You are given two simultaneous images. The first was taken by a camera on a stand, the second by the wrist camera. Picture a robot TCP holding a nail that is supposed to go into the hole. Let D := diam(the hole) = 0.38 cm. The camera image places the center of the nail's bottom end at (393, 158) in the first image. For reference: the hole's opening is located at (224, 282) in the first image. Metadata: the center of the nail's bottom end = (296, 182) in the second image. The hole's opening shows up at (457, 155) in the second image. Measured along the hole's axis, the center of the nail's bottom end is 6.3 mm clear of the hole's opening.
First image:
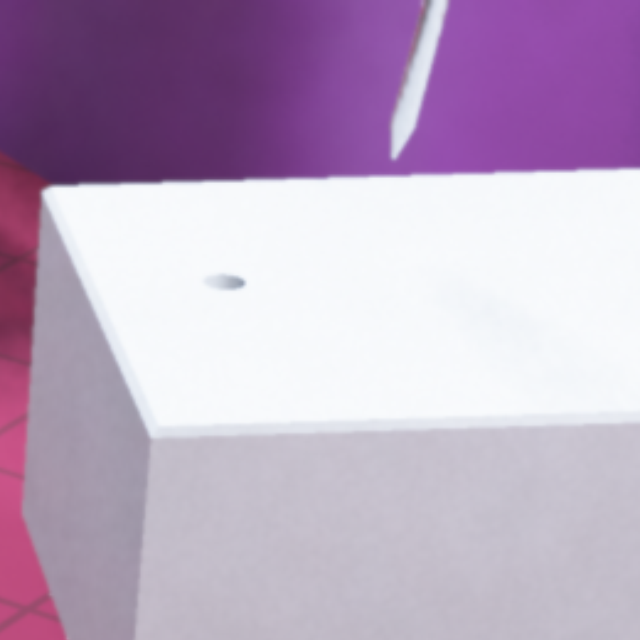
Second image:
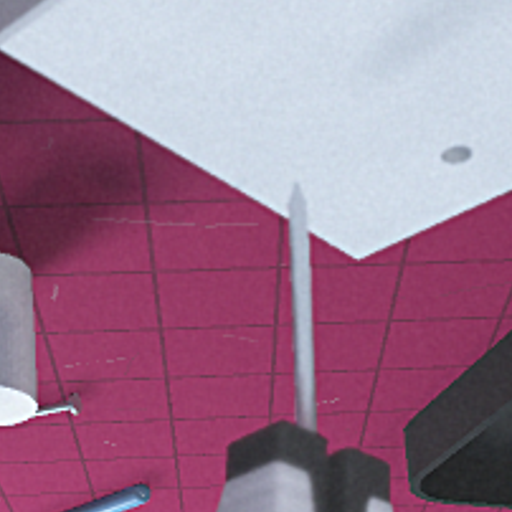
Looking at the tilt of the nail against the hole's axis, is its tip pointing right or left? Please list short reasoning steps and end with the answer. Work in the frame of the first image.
Tip at (393, 158)
10 mm back along its center line: (422, 50)
If it were straight, that would be at (406, 46)
The difference has a component of 16.5 px right
At about 11.89 px/mm, that's 16.5 / 11.89 = 1.4 mm
Its rear end leans asin(1.4 / 10) = 8° that way, so its tip points left
Final answer: left
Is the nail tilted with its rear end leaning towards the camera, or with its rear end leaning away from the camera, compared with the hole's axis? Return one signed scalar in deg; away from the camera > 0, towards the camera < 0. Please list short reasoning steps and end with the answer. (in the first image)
Tip at (393, 158)
10 mm back along its center line: (422, 50)
If it were straight, that would be at (406, 46)
The difference has a component of 1.2 px towards the camera
At about 3.86 px/mm, that's 1.2 / 3.86 = 0.3 mm
Its rear end leans asin(0.3 / 10) = 2° that way, so its tip points away from the camera
Final answer: -2
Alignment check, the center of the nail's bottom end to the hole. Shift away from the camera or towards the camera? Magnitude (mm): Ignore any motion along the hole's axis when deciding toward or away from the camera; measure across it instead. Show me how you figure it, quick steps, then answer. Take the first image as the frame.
The first image: tip at (393, 158), hole at (224, 282)
The second image: tip at (296, 182), hole at (457, 155)
Let g be the gap along the axis, d the offset away from the first image's camera, and s the offset to the right in the first image
s ≈ 13.2 mm
In the first image it looks 11.5 mm out along the axis: 0.93 g + 0.38 d - 0.01 s = 11.5
In the second image it looks -18.0 mm across the axis (right is positive): -0.97 d - 0.24 s = -18.0
Solving: g = 6.3 mm, d = 15.3 mm
Final answer: 15.3 mm towards
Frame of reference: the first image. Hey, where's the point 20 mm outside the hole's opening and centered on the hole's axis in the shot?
(245, 55)
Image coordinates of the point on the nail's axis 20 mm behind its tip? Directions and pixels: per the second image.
(302, 329)
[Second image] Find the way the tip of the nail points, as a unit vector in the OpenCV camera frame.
[-0.04, -0.86, 0.51]
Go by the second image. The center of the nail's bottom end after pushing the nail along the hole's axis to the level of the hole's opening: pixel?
(293, 135)
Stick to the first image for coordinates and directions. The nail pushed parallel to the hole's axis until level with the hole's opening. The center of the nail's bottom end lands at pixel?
(385, 226)
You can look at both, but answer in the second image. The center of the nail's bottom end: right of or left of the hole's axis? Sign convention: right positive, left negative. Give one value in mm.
-18.6
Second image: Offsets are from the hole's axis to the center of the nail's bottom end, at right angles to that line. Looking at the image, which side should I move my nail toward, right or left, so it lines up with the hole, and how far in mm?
Right, 18.6 mm
